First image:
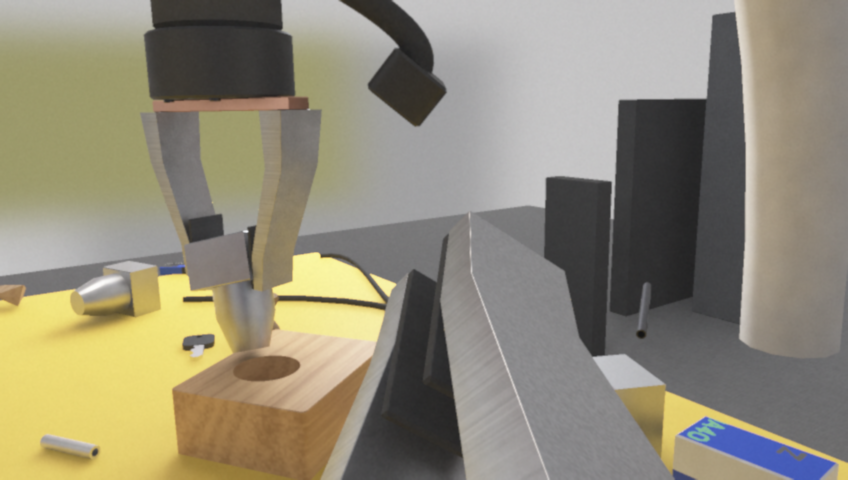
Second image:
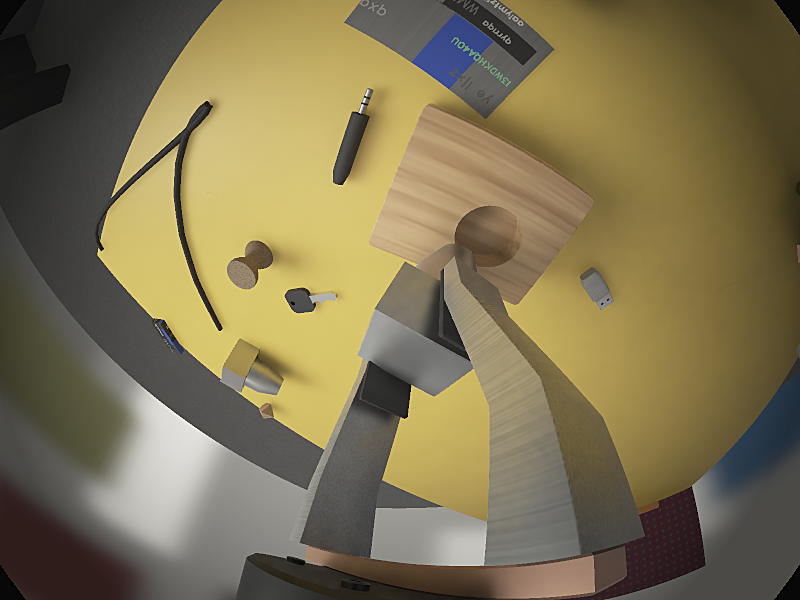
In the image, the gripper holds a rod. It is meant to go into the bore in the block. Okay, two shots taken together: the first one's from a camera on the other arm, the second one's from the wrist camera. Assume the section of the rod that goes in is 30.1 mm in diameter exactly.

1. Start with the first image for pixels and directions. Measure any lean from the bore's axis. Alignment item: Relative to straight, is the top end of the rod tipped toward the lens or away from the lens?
The top end is tipped 18.8° away from the lens.
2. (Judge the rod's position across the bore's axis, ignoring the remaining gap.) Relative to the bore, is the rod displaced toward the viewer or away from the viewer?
Away from the viewer
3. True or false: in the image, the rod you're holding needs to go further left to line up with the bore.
False
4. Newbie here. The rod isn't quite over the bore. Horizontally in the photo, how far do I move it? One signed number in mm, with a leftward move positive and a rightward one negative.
-7.0 mm
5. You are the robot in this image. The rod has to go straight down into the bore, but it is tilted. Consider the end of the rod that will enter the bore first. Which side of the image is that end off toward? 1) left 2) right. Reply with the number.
2
